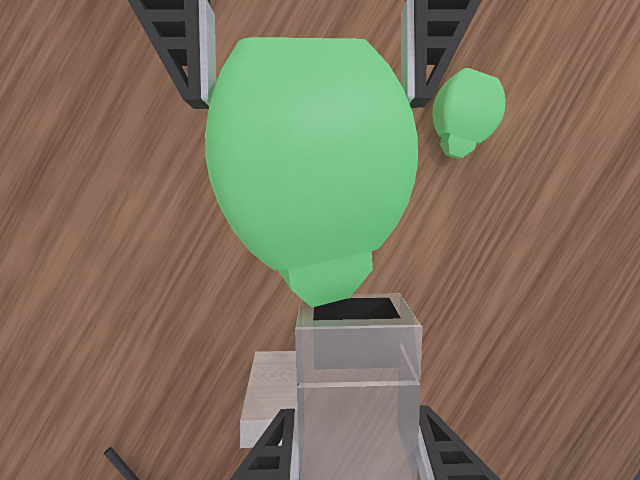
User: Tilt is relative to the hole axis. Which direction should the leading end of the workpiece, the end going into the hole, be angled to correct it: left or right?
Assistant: left

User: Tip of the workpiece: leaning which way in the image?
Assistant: Right

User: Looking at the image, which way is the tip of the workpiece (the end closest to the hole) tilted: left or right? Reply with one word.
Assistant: right

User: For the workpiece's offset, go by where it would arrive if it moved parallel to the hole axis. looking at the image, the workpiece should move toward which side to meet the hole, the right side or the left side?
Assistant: the right side

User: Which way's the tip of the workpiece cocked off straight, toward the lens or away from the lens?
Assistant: Away

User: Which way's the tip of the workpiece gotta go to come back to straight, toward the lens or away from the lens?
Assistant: Toward

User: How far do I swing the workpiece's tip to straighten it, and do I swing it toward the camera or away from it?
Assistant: 6°, toward the camera

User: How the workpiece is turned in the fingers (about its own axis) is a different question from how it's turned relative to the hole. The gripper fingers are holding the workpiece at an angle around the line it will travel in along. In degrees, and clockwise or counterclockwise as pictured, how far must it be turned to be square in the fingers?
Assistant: 20 degrees, clockwise

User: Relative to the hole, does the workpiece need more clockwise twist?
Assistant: Yes.
